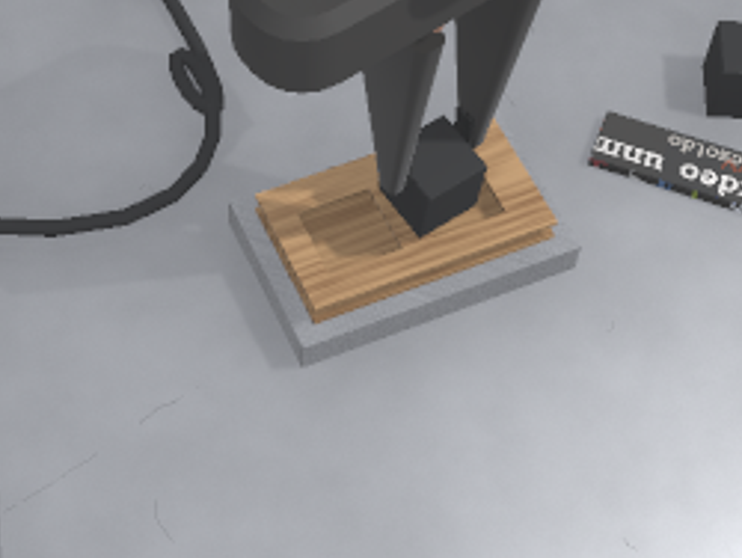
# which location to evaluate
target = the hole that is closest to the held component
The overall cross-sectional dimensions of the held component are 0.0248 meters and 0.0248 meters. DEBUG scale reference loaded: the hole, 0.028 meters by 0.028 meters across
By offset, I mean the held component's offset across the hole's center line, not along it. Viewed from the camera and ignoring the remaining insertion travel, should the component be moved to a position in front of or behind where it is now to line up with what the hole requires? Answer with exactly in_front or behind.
behind

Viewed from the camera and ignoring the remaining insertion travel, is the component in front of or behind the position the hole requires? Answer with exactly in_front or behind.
in_front

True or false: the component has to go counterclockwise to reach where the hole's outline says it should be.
False.

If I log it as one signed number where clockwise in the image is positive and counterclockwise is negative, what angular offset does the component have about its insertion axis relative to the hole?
-11.3°

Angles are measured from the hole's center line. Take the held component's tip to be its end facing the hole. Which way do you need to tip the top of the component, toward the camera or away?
away

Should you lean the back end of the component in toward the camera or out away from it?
away

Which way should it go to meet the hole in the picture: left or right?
Right

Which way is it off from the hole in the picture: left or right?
Left

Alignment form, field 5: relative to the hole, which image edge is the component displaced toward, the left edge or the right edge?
Left edge
